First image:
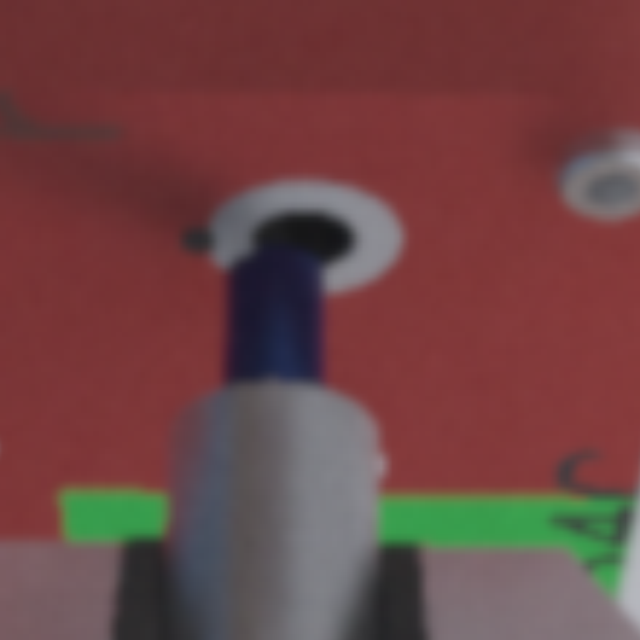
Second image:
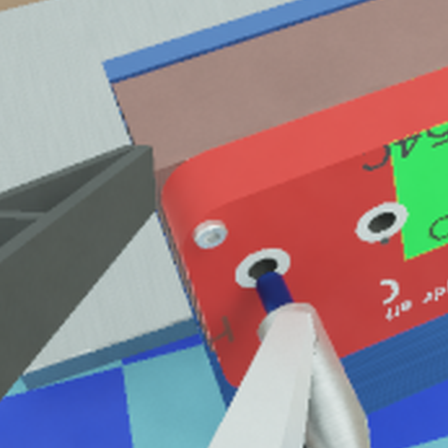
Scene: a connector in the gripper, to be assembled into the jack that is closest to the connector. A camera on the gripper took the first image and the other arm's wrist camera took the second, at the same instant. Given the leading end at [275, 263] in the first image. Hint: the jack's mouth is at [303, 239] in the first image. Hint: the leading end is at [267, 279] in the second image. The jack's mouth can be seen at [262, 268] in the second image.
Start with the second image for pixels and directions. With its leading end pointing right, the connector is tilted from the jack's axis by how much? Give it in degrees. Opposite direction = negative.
0
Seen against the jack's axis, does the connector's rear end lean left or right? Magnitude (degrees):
0°
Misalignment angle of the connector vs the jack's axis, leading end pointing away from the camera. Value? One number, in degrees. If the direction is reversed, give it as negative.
0
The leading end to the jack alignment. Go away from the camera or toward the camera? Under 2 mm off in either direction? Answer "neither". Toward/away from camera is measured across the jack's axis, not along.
neither
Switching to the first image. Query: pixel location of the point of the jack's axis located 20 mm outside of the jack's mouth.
[300, 563]
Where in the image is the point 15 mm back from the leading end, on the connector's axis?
[271, 505]
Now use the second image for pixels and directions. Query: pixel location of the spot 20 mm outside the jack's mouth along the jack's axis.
[299, 350]
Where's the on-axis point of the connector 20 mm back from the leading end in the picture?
[304, 361]
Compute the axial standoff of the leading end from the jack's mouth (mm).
1.5
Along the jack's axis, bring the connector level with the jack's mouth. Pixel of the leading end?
[264, 273]
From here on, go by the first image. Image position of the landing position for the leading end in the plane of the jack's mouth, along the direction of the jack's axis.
[275, 240]
